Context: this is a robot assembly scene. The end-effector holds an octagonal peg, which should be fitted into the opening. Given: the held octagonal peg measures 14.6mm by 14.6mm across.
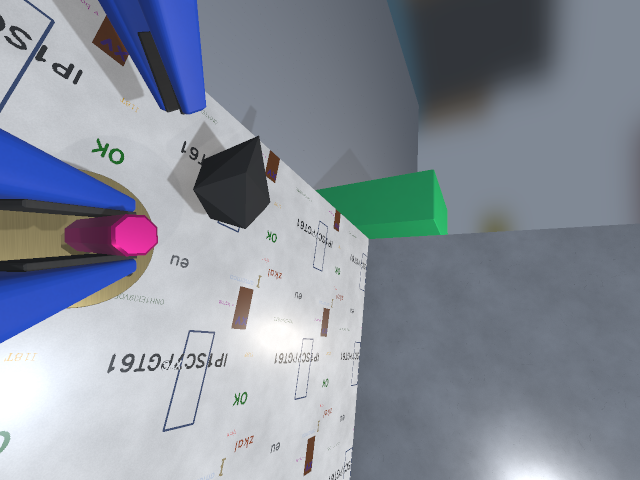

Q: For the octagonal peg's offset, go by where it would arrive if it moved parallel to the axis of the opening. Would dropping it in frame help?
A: Yes

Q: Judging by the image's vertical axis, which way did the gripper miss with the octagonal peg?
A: Up

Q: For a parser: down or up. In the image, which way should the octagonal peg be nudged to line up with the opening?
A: down

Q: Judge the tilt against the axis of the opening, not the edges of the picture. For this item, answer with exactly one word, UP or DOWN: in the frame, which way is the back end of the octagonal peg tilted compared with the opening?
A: DOWN

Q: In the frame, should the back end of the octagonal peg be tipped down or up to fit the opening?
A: up

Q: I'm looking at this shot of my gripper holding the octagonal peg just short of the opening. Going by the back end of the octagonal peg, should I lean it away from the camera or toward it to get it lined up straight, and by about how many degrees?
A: Away from the camera, 4°

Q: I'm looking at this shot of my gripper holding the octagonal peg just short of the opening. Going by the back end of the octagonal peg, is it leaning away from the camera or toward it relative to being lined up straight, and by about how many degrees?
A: Toward the camera, 4°

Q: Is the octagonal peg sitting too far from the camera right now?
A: No

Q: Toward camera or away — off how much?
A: 7 mm toward the camera.
